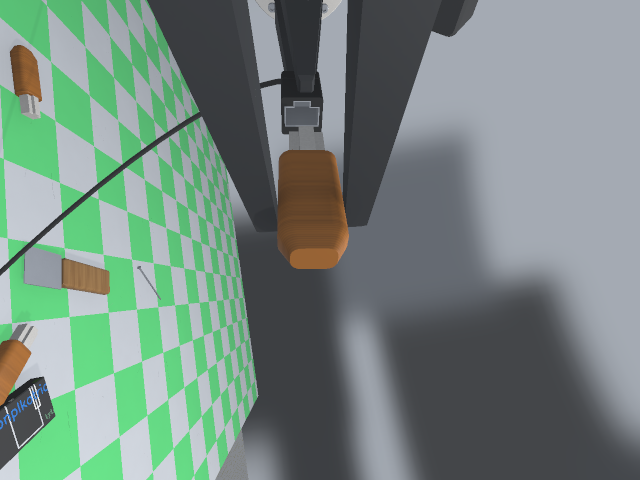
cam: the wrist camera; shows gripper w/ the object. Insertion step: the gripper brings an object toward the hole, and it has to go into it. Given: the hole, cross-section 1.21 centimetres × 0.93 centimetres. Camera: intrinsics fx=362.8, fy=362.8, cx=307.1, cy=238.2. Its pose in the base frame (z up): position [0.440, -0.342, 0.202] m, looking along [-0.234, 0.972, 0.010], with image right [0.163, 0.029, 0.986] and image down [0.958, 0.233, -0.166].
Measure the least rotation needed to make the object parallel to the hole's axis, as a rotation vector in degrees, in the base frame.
[0, 0, 0]

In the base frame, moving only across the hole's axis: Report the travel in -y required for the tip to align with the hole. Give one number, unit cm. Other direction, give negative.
0.1

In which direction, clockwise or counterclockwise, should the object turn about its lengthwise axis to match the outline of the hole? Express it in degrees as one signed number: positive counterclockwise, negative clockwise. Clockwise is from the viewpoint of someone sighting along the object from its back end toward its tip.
1

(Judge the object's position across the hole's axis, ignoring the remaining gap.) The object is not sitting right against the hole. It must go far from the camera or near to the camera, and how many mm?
Near to the camera, by 2 mm.

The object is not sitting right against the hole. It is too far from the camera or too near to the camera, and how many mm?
Too far from the camera, by 2 mm.

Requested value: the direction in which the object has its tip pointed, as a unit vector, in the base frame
[-0.86, 0.50, 0.08]

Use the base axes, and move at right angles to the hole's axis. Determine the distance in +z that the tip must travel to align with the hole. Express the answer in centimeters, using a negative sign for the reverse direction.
-0.1

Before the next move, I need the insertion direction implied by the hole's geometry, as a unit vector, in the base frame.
[-0.86, 0.50, 0.08]

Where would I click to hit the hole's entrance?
(301, 116)

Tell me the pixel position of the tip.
(305, 139)

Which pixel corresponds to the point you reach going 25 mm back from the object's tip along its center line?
(308, 184)

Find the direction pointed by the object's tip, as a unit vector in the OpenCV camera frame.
[-0.04, -0.73, 0.69]

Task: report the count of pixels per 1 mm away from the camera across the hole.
2.5

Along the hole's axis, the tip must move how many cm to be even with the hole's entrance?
1.4 cm

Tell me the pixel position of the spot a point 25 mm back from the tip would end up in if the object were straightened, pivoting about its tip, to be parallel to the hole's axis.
(308, 184)
